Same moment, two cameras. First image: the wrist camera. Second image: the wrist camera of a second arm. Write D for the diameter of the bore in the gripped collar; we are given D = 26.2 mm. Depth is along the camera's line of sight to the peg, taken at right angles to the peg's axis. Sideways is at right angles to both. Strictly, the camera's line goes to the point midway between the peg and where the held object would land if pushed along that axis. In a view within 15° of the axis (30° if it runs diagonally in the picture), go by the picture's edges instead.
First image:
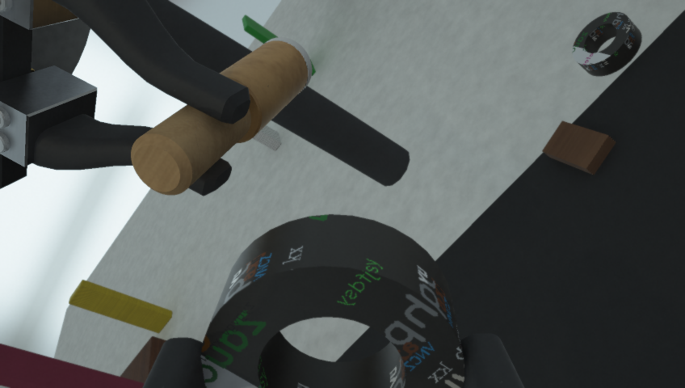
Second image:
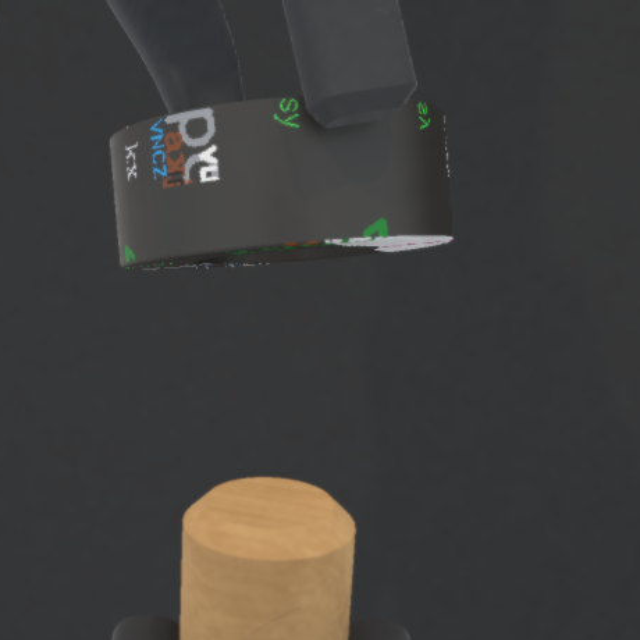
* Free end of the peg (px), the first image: x=156, y=169
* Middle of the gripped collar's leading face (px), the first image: x=337, y=313
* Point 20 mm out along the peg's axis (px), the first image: x=101, y=213
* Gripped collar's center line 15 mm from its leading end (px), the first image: x=332, y=366
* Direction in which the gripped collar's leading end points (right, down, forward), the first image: [0.05, -0.45, 0.89]
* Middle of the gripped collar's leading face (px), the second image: x=286, y=255
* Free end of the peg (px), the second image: x=270, y=501
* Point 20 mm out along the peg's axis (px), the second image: x=280, y=288
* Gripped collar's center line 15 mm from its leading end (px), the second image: x=277, y=148
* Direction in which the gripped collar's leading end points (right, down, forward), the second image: [0.08, 1.00, 0.03]
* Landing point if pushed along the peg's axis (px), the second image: x=281, y=361
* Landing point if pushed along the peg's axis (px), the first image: x=356, y=268
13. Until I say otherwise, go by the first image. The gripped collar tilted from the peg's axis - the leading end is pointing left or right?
Left
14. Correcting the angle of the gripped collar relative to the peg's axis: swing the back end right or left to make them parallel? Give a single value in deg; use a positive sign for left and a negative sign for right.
8.8
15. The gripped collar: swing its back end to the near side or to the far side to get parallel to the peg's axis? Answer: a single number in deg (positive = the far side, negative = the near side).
10.0
